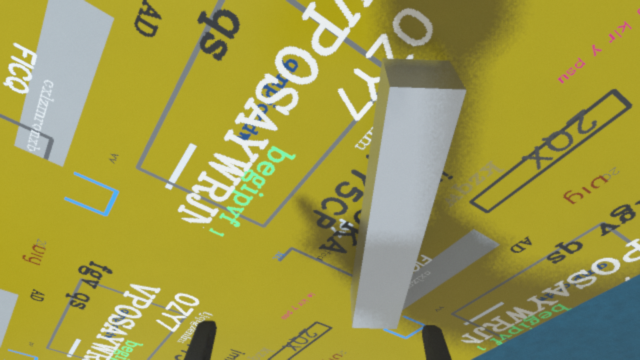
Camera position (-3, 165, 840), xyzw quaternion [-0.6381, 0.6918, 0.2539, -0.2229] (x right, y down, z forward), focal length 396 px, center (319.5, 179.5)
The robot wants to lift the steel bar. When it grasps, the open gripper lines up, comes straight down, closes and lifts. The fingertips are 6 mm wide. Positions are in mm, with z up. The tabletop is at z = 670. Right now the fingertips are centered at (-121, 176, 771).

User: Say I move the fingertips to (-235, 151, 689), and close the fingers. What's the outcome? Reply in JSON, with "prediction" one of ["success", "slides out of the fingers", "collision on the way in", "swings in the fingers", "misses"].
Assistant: {"prediction": "swings in the fingers"}

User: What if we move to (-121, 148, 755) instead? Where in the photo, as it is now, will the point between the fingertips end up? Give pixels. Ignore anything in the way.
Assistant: (400, 281)

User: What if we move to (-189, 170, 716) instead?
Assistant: (344, 298)
